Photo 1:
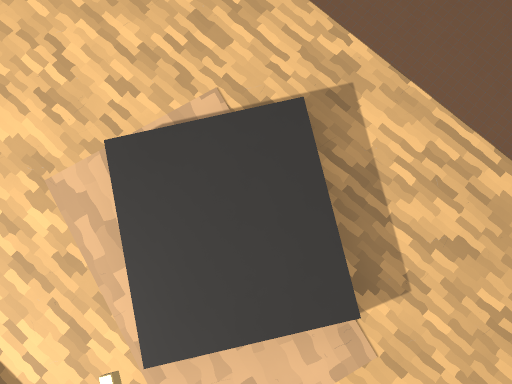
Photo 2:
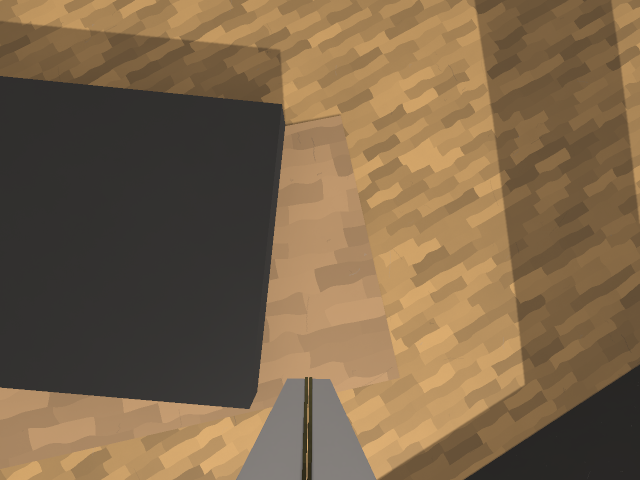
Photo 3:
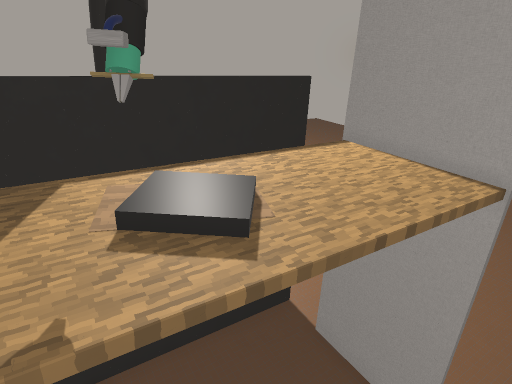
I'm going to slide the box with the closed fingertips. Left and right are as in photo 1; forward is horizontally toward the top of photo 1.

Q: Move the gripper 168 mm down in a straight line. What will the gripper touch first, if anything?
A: Nothing
